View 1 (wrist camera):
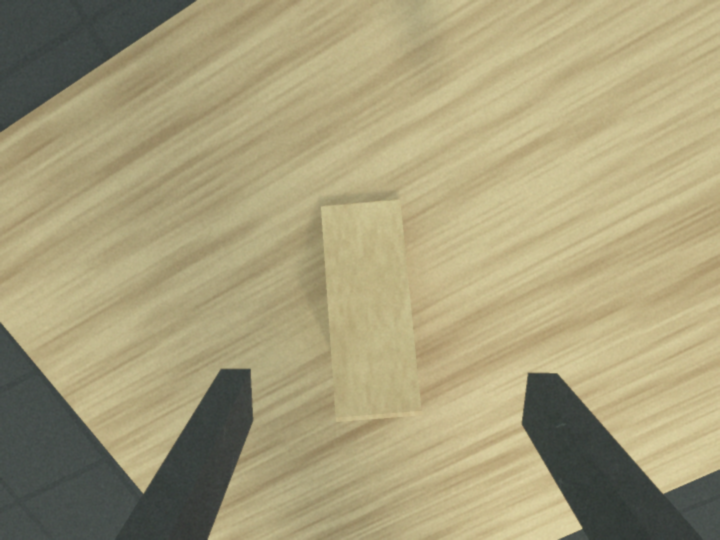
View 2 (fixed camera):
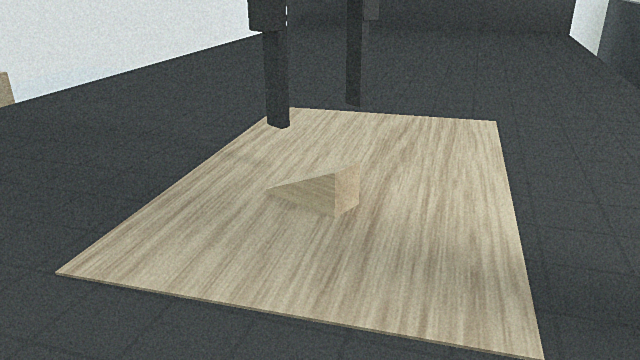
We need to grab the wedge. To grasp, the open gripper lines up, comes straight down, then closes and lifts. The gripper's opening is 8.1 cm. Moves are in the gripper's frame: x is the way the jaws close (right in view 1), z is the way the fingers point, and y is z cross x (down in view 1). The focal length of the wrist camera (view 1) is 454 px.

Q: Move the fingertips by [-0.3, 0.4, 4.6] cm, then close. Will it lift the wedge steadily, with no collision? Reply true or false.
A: false

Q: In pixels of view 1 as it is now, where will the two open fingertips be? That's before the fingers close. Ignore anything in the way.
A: [272, 341] and [474, 344]
